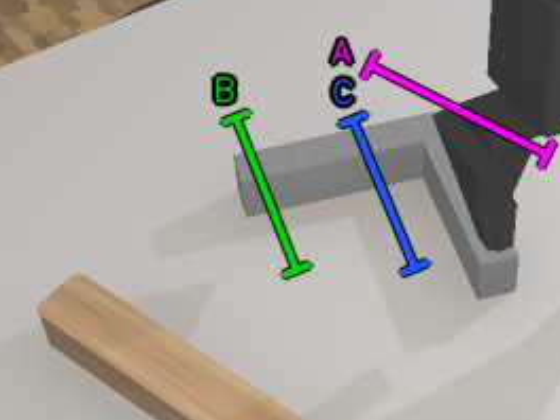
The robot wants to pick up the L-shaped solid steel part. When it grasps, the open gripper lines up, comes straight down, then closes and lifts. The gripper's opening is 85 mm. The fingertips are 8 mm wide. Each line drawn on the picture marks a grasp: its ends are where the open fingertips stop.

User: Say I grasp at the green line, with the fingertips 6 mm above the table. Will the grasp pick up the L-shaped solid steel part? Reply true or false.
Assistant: true
